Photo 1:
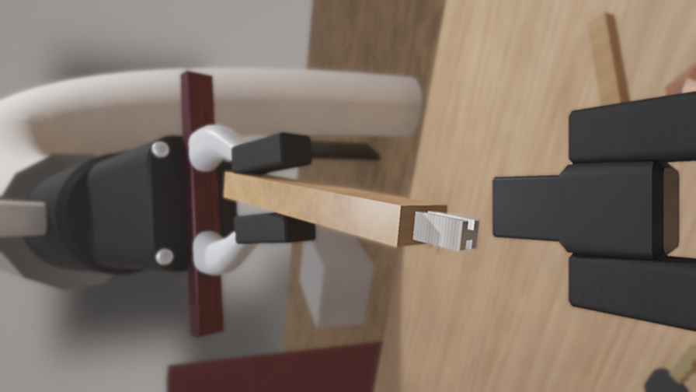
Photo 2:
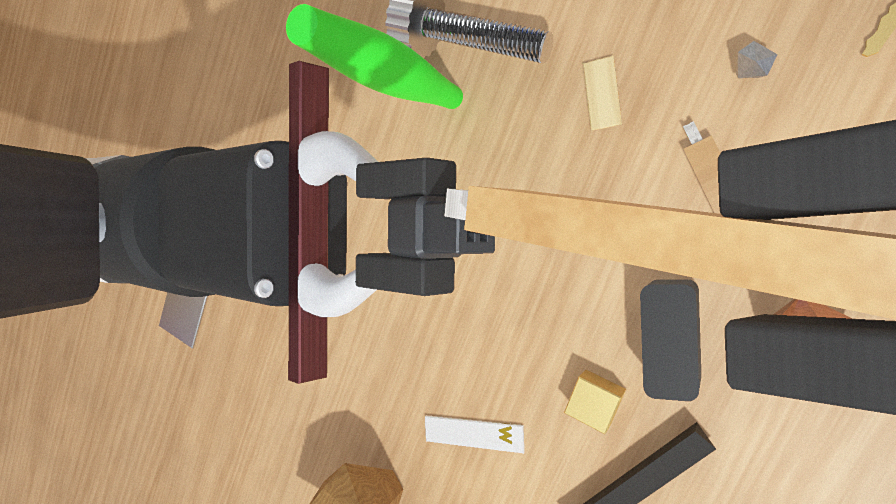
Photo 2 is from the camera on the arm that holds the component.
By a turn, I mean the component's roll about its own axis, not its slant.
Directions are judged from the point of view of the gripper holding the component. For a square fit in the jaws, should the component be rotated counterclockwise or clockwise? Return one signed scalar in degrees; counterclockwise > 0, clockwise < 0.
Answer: -1
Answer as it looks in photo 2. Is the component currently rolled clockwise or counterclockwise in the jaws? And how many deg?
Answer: counterclockwise, 1°
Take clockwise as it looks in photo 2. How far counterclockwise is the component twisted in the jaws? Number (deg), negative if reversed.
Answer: 1
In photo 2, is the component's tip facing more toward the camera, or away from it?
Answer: away
